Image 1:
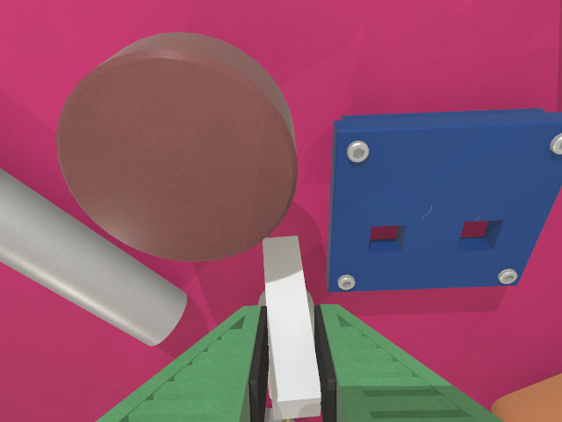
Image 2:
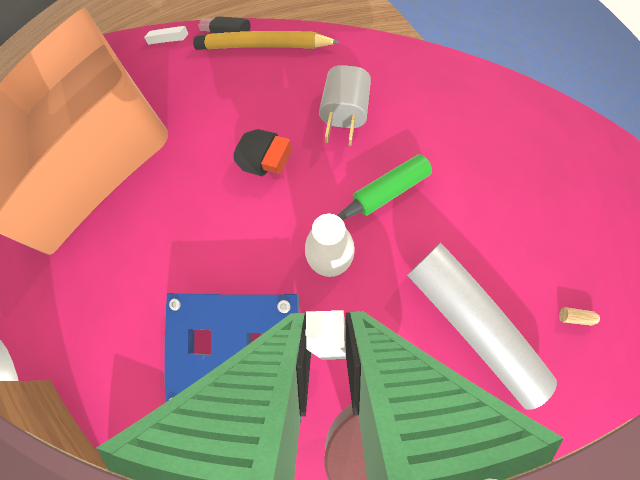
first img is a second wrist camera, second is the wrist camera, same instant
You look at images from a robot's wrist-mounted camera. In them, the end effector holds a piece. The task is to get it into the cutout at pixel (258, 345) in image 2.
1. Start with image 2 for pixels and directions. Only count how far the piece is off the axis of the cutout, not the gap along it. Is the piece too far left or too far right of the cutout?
right
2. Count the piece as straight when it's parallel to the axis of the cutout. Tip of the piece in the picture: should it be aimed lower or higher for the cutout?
higher
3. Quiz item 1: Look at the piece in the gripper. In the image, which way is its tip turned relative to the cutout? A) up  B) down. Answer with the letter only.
B
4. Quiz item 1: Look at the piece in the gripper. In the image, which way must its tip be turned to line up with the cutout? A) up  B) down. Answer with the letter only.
A
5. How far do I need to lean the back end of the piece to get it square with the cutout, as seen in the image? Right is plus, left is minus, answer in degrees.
3°
